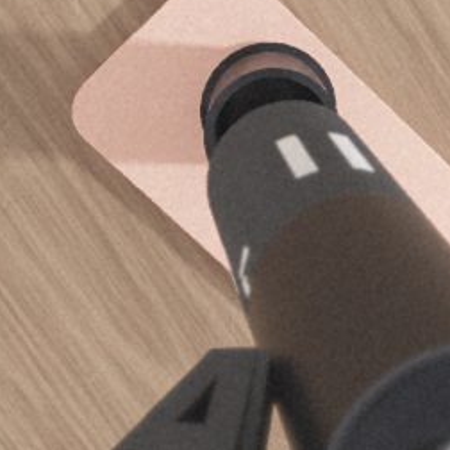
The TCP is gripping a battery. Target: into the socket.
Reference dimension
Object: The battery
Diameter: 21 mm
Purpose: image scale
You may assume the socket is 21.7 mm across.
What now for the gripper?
Tilt the battery's rear end 8° to the left and 8° toward the top of the picture, pivoting on its tip. Move the battery 4.0 mm toward the bottom of the picture. Then guide it straight in.
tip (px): (287, 178)
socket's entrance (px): (273, 135)
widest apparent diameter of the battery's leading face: 165 px
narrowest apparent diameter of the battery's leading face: 150 px
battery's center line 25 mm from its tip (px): (328, 250)
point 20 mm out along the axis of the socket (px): (276, 154)
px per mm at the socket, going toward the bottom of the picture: 5.4

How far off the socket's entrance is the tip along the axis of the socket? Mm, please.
Unclear when looking along the axis: probably 46 to 69 mm. A side view would settle it.
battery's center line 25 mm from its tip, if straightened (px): (296, 221)
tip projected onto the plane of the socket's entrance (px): (275, 114)
